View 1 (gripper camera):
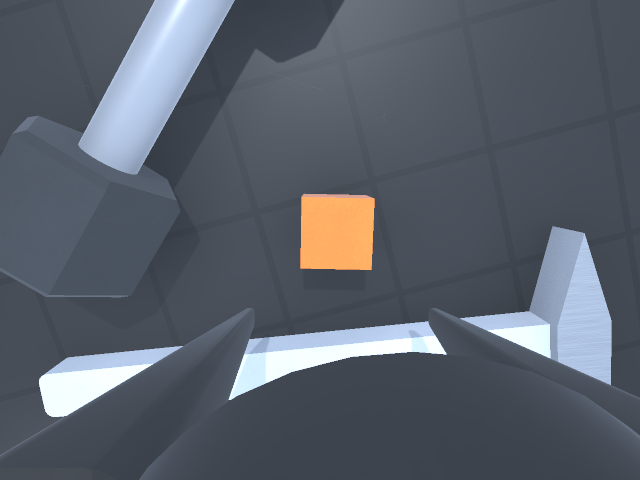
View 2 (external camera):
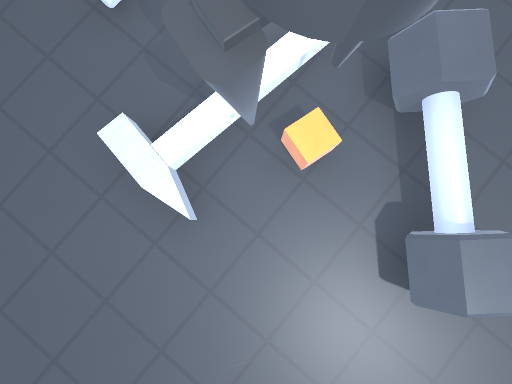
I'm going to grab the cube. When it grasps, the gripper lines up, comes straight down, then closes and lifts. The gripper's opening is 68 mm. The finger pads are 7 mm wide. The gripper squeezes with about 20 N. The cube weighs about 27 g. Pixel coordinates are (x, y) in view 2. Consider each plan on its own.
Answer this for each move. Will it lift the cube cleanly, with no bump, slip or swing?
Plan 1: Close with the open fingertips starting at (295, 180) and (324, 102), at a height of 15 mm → Yes.
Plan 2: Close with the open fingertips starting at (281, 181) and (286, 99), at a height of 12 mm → No.
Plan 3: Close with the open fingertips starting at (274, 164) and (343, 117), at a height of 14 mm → Yes.
